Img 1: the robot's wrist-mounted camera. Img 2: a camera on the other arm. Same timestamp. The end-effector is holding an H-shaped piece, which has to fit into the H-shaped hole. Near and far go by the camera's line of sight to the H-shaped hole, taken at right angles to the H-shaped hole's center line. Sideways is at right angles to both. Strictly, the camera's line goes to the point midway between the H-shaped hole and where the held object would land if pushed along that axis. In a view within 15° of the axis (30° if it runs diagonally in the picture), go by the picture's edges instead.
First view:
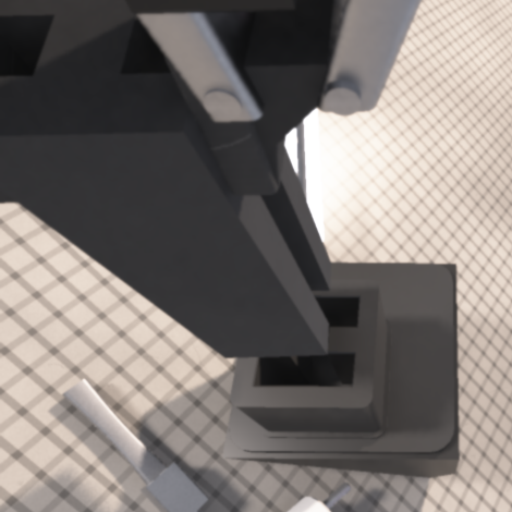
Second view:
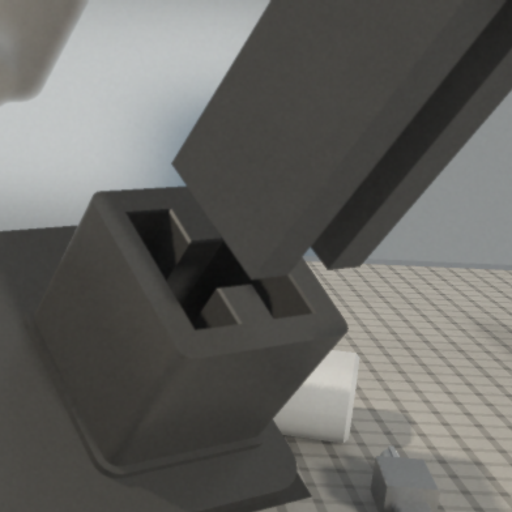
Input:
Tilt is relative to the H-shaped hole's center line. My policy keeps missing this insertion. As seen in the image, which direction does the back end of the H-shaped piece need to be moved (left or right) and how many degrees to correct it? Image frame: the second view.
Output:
Left, 2 degrees

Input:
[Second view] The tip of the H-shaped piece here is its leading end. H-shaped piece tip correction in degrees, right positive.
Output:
2

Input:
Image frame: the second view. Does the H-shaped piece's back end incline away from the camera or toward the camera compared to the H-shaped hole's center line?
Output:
away

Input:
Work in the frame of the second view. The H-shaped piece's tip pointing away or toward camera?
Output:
toward

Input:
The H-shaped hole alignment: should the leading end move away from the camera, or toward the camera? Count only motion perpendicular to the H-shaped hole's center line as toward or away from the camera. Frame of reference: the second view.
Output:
away

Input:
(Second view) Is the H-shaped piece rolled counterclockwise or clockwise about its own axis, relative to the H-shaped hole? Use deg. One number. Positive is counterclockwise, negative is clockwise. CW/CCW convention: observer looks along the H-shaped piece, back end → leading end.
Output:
3
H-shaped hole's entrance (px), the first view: [308, 339]
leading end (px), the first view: [280, 308]
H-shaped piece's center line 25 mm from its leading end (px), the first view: [258, 278]
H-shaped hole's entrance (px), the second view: [221, 262]
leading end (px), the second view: [266, 215]
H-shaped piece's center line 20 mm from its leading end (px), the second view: [321, 140]
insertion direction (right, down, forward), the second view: [-0.33, 0.58, 0.74]
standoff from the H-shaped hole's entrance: 20.3 mm
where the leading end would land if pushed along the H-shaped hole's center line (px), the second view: [222, 281]
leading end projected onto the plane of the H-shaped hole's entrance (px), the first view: [294, 331]

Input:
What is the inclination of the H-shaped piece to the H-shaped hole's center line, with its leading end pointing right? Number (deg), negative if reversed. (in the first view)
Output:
2
